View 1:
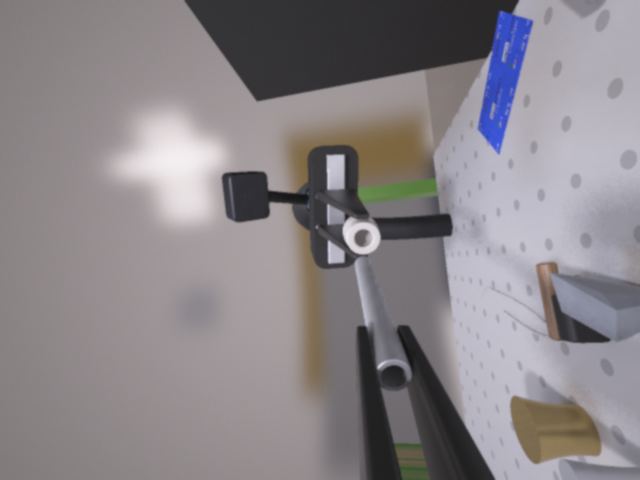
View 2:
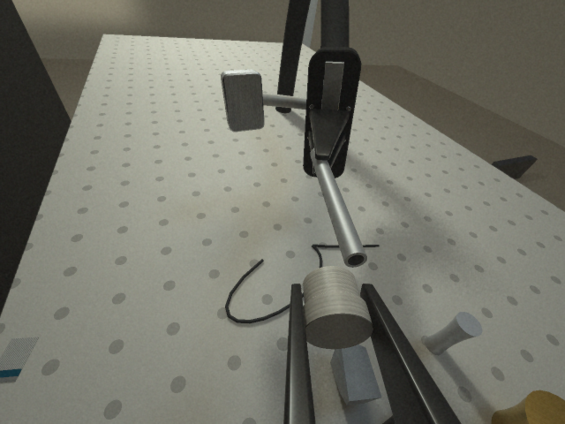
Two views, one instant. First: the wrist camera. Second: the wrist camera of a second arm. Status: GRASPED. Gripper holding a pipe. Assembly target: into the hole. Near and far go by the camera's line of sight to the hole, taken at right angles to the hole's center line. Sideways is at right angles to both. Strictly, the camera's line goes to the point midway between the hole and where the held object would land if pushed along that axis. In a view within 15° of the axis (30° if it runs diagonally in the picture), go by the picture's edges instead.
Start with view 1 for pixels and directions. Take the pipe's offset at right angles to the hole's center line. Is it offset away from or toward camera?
Away

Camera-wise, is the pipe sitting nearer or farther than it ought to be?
farther

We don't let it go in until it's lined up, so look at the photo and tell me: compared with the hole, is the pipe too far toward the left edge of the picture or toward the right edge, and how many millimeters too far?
Toward the left edge, 8 mm

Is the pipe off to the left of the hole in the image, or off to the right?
It's off to the left.

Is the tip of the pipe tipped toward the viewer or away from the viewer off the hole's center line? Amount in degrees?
4.7 deg away

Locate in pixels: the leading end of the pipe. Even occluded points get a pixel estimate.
(363, 264)

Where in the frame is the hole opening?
(363, 238)

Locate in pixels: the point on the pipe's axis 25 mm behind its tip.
(366, 276)

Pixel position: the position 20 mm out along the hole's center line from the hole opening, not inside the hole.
(367, 247)

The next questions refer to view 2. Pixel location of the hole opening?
(328, 282)

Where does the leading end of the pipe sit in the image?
(355, 260)

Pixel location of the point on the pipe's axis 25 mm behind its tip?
(343, 226)

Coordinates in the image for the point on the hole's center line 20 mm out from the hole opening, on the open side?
(323, 251)

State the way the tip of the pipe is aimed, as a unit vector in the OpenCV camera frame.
[0.07, 0.64, -0.76]

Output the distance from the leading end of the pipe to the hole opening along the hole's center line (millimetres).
12

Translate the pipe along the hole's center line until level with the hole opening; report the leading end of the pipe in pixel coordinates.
(362, 280)

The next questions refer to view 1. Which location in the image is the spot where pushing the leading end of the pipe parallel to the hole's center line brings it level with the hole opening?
(360, 258)
